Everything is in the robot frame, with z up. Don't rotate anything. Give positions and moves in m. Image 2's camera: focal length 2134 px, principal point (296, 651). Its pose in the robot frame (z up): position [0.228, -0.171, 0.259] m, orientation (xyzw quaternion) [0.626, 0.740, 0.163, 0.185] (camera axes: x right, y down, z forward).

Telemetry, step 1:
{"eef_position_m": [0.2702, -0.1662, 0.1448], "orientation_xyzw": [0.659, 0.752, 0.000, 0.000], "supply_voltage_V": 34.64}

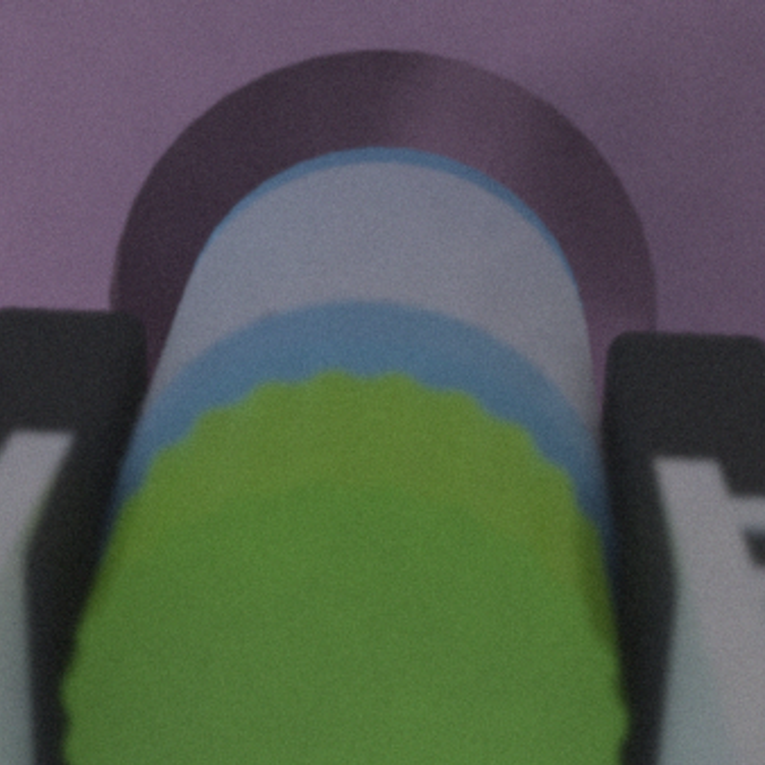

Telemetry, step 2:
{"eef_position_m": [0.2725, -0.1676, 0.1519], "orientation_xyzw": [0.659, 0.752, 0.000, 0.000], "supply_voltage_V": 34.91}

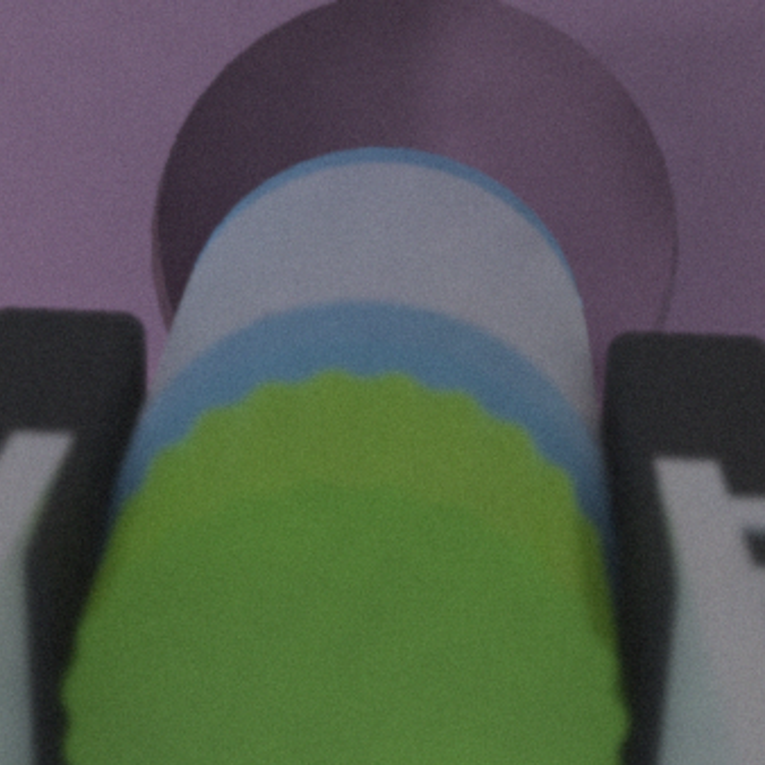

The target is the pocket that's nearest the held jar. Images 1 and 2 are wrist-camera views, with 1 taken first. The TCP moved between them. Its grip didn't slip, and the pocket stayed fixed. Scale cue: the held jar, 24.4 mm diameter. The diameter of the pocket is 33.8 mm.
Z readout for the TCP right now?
0.1519 m

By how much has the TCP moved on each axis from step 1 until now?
[0.0023, -0.0014, 0.0071]

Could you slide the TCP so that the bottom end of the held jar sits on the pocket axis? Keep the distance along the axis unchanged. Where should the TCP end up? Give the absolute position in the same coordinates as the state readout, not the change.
[0.2702, -0.1664, 0.1519]
